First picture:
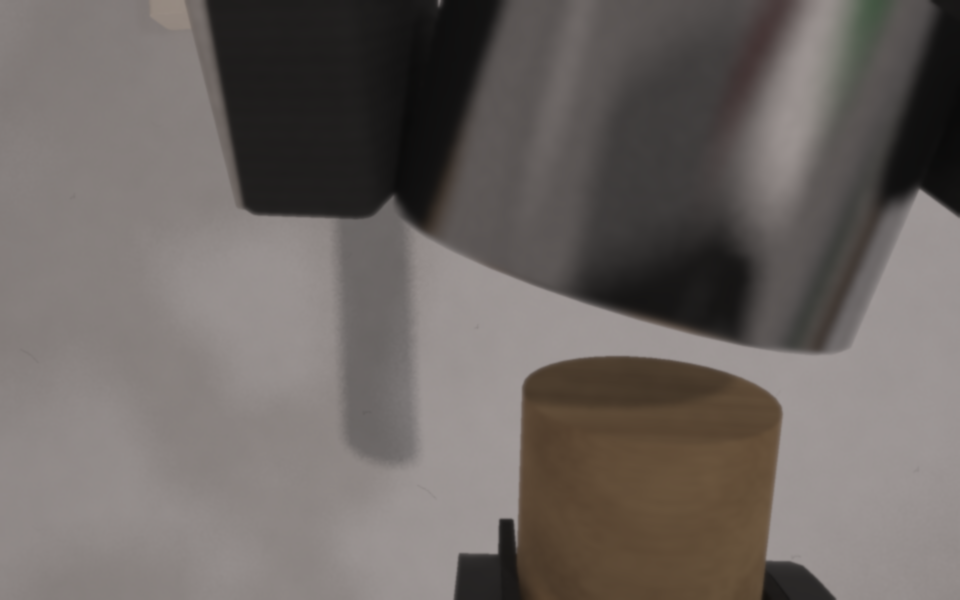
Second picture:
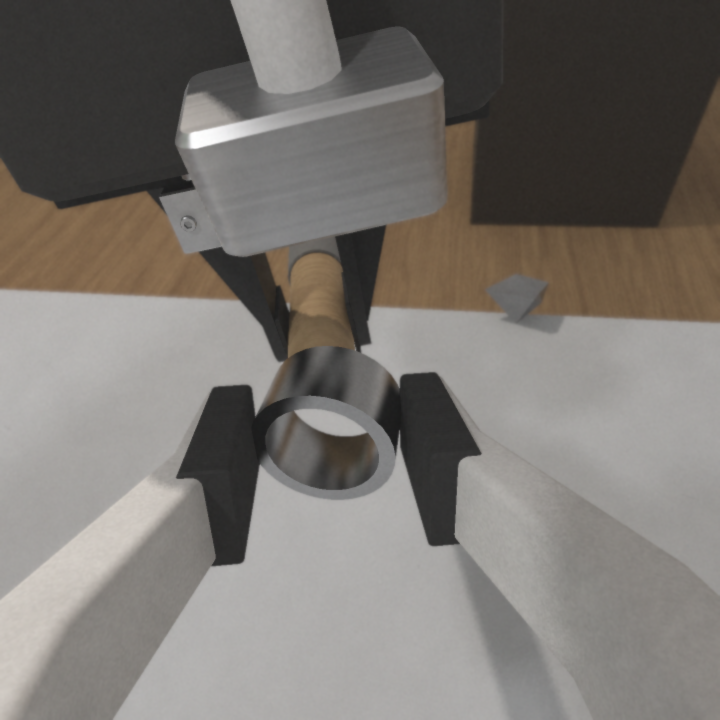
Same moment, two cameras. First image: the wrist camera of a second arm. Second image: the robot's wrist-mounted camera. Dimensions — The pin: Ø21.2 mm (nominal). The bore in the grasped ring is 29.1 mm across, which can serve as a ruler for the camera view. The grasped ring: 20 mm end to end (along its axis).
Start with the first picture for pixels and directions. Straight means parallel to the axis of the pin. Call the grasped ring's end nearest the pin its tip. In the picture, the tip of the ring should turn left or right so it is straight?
right
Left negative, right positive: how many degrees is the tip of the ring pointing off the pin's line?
-14°
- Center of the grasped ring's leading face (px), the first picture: (611, 263)
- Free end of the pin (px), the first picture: (647, 392)
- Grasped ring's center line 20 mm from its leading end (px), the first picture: (693, 12)
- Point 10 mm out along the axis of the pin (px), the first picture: (655, 276)
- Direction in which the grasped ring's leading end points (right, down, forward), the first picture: [-0.26, 0.93, 0.24]
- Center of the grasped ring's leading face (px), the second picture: (337, 399)
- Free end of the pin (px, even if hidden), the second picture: (323, 375)
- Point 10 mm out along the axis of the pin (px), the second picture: (324, 397)
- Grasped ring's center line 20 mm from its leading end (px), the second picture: (321, 451)
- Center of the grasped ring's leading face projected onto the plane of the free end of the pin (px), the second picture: (335, 375)
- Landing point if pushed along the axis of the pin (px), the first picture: (604, 388)
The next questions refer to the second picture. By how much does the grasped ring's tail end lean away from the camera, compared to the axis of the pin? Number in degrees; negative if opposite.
0
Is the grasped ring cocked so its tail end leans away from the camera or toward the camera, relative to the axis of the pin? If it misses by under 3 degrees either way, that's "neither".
neither
